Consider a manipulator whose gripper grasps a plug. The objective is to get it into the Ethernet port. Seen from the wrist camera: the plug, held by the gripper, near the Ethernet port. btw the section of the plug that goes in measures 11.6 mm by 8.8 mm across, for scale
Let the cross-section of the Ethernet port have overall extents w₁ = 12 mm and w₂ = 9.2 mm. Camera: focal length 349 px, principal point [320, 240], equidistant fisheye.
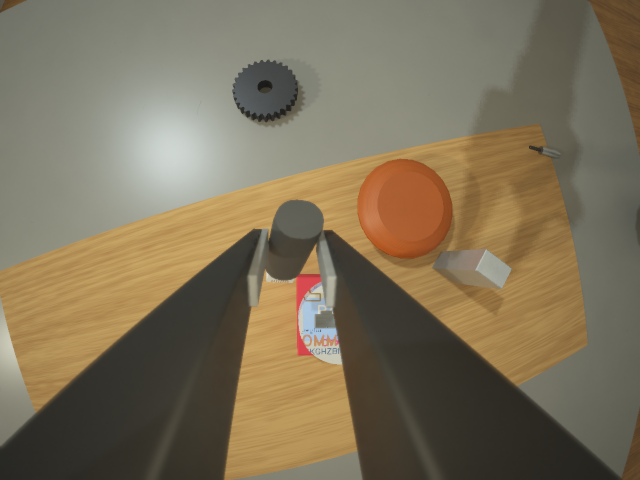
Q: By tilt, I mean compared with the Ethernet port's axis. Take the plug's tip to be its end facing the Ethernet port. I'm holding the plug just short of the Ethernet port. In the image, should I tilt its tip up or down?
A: Up
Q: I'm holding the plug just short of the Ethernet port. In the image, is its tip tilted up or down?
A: Down
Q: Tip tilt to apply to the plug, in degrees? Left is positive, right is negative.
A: -8°
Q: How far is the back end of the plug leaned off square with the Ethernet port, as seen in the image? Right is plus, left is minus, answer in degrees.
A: 8°
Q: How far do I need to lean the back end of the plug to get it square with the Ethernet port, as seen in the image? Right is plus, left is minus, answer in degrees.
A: -8°
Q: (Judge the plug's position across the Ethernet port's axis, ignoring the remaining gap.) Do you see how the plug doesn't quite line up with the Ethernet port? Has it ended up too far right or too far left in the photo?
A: It's ended up too far left.
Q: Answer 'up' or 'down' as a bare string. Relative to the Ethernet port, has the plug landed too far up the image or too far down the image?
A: up
